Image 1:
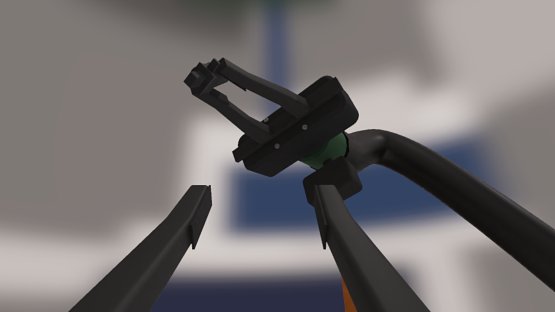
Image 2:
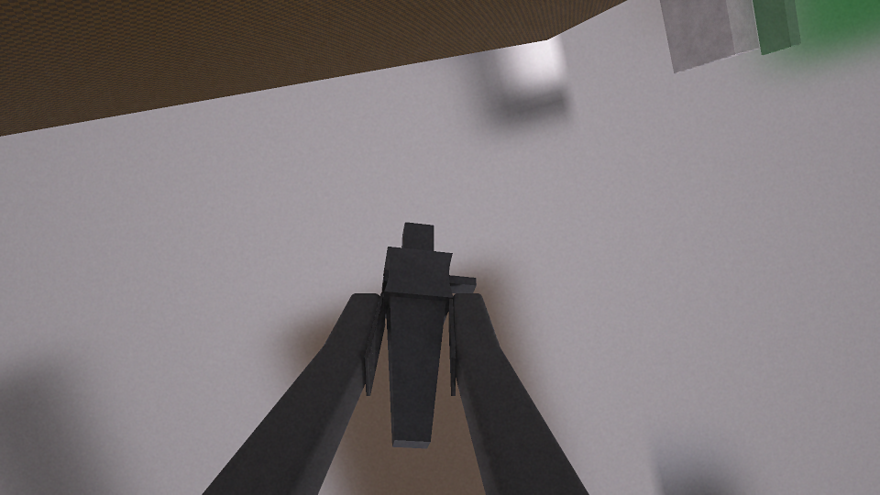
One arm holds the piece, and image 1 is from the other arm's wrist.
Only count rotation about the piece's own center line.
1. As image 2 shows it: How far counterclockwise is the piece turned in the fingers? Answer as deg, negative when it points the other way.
-10

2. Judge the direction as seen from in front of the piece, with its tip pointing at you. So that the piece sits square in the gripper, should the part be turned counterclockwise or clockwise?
Clockwise

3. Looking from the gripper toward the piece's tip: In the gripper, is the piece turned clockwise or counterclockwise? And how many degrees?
Clockwise, 10 degrees

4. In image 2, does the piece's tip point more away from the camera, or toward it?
Away
